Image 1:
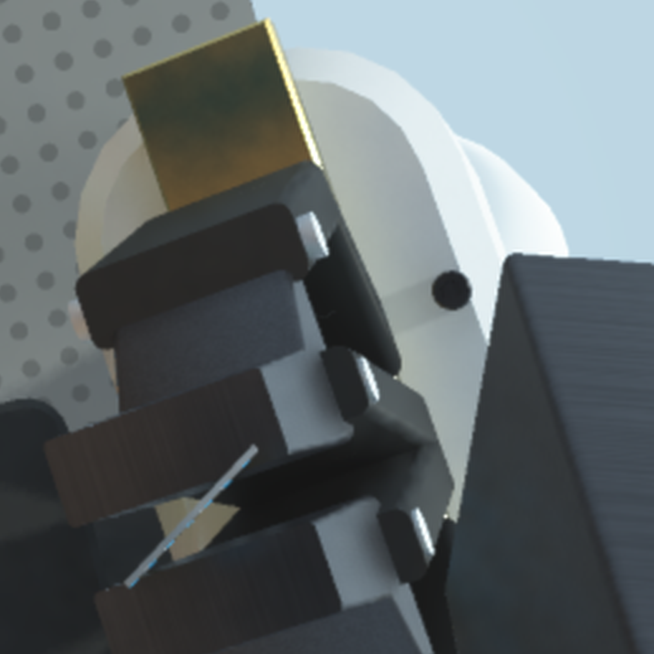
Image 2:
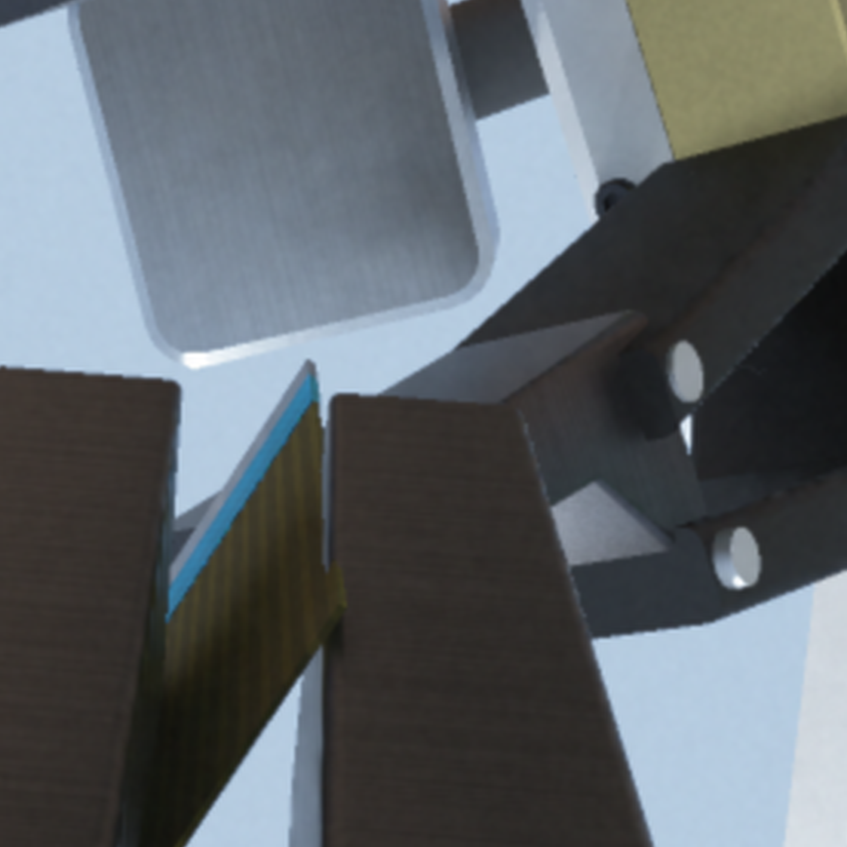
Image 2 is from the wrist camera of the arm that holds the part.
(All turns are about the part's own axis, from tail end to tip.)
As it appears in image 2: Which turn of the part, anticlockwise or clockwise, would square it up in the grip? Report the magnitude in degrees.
28.1 degrees anticlockwise

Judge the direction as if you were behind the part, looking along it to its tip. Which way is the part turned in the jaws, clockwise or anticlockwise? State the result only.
Clockwise

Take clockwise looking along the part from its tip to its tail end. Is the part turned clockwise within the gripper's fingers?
No

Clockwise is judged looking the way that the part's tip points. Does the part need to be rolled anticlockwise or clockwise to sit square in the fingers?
Anticlockwise
